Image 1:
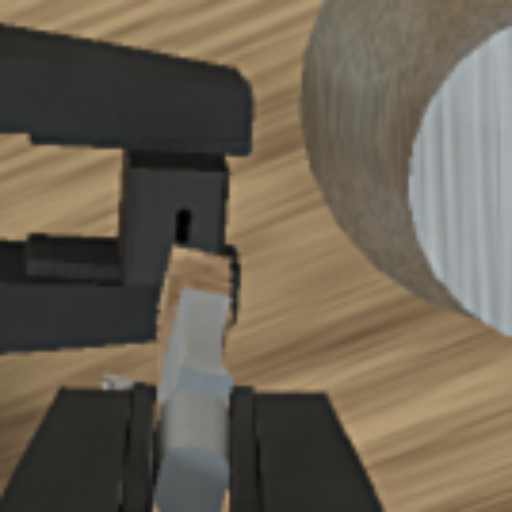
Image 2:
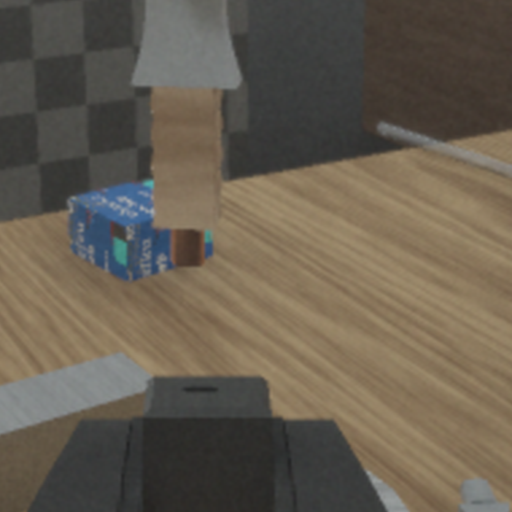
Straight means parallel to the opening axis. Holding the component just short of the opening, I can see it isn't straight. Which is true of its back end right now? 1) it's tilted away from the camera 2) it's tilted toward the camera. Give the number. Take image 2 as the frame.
2
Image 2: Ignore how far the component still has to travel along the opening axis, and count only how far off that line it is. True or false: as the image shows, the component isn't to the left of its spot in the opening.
False
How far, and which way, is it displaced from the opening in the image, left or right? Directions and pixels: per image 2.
1.5 mm left
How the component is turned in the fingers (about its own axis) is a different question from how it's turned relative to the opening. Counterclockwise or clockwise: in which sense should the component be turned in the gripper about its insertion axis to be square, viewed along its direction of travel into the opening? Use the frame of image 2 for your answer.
Counterclockwise
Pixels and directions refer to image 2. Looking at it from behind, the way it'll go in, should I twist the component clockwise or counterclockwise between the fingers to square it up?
counterclockwise
